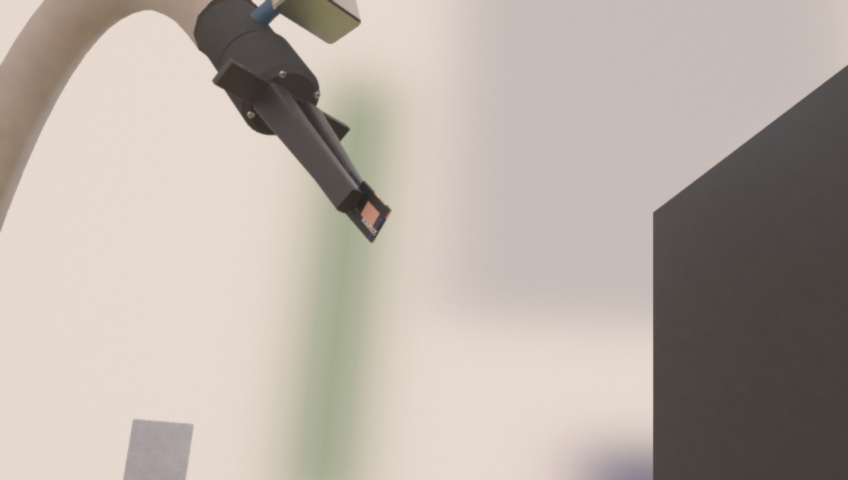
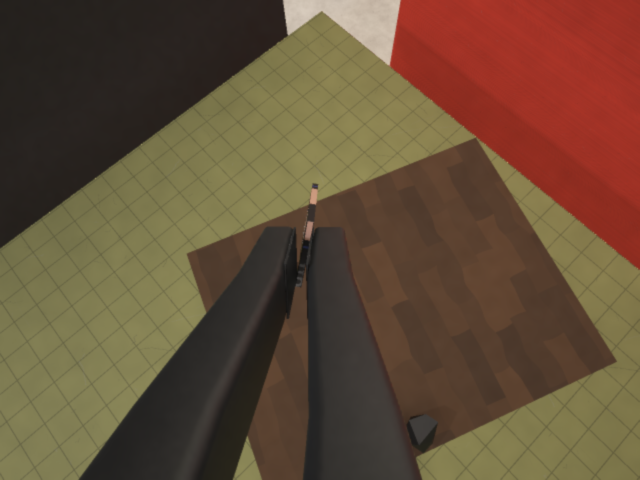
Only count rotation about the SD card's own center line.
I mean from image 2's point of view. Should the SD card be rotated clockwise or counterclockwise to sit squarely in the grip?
counterclockwise

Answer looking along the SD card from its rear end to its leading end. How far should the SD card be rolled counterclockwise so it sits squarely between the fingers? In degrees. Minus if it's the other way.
11
